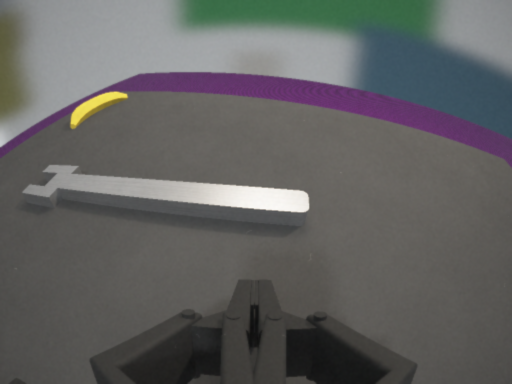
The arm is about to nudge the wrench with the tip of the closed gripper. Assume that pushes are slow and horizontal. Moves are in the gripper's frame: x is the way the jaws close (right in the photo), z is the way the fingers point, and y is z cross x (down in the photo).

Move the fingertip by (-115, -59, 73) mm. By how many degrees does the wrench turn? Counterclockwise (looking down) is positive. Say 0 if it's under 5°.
6
